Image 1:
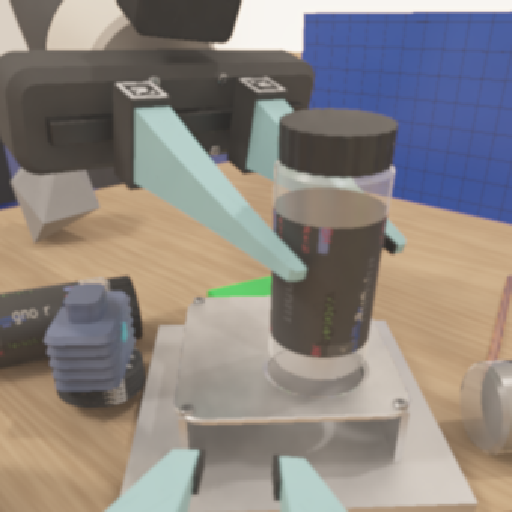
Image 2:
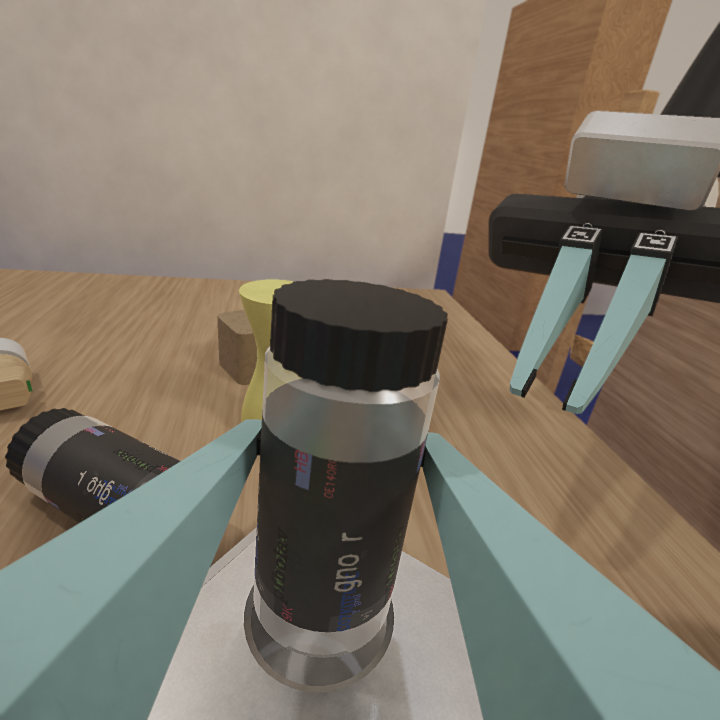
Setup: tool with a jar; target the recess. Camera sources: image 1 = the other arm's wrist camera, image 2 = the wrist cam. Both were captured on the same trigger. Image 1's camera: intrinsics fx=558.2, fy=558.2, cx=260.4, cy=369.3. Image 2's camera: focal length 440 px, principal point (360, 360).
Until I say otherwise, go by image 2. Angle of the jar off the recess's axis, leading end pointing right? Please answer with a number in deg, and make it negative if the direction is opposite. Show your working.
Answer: Leading end at (322, 593)
50 mm back along its center line: (341, 452)
If it were straight, that would be at (335, 459)
The difference has a component of 5.1 px right
At about 4.08 px/mm, that's 5.1 / 4.08 = 1.2 mm
Its rear end leans asin(1.2 / 50) = 1° that way, so its leading end points left
Answer: -1

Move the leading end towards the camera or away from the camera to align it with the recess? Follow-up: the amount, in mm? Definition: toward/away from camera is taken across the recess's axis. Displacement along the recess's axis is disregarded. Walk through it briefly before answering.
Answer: Image 2: leading end at (322, 593), recess at (320, 608)
Image 1: leading end at (316, 353), recess at (315, 366)
Let g be the gap along the axis, d the offset away from image 2's camera, and s the offset to the right in image 2
s ≈ 0.1 mm
In image 2 it looks 3.8 mm out along the axis: 0.55 g + 0.83 d = 3.8
In image 1 it looks 5.4 mm out along the axis: 0.85 g - 0.4 d - 0.35 s = 5.4
Solving: g = 6.5 mm, d = 0.3 mm
Answer: Towards, 0.3 mm

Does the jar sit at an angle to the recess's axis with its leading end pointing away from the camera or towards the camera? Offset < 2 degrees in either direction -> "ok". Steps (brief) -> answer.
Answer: If it were straight, the jar would be seen about 35° from end-on
It's seen about 39° from end-on
Its rear end leans 39 - 35 = 4° away from the camera, so its leading end points towards the camera
Answer: Towards
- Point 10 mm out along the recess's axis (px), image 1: (317, 345)
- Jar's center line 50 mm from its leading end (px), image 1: (327, 237)
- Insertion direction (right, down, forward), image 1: [0.00, 0.84, 0.54]
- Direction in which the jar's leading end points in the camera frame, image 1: [-0.02, 0.81, 0.59]
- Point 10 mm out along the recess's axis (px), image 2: (322, 586)
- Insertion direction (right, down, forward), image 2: [-0.10, 0.89, 0.45]
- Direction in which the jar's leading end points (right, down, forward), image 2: [-0.13, 0.91, 0.39]
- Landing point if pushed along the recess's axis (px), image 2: (320, 607)
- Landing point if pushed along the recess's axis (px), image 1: (316, 367)
